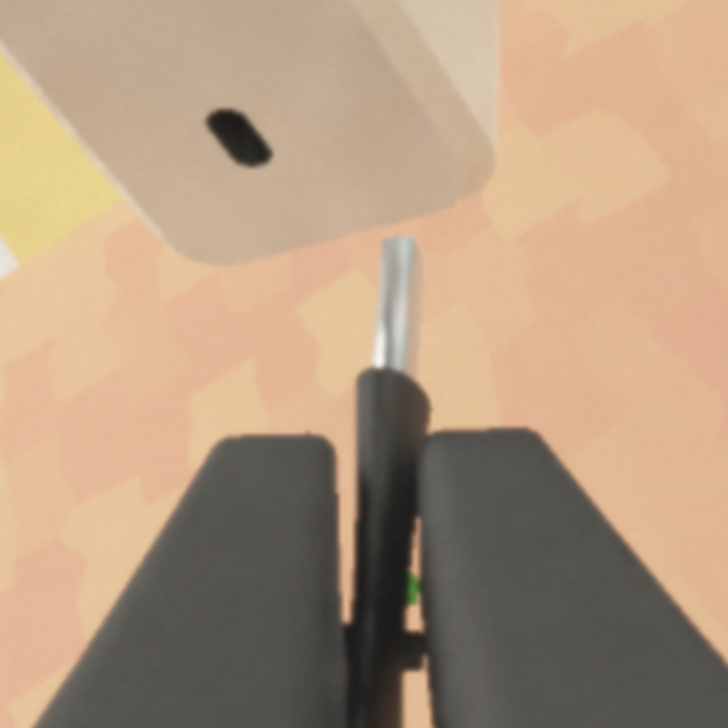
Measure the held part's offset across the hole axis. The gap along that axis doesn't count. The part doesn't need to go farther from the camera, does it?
Yes, it does.
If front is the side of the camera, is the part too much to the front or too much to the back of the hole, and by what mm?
Too much to the front, 2 mm.
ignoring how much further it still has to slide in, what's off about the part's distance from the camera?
it's too close
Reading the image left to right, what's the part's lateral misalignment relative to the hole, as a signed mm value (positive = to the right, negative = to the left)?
+10 mm
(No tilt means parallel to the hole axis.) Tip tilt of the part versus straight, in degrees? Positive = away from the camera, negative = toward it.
-15°
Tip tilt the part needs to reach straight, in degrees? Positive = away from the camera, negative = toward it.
+15°
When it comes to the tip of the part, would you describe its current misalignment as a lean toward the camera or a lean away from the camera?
Toward
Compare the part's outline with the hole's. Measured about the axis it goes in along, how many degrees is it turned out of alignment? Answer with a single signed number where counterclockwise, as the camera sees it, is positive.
-16 degrees
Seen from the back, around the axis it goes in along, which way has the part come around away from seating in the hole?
Clockwise
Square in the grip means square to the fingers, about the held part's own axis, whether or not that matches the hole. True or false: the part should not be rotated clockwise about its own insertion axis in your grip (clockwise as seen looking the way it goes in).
False
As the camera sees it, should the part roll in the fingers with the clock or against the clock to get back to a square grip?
with the clock
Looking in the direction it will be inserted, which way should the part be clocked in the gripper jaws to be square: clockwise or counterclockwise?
Clockwise
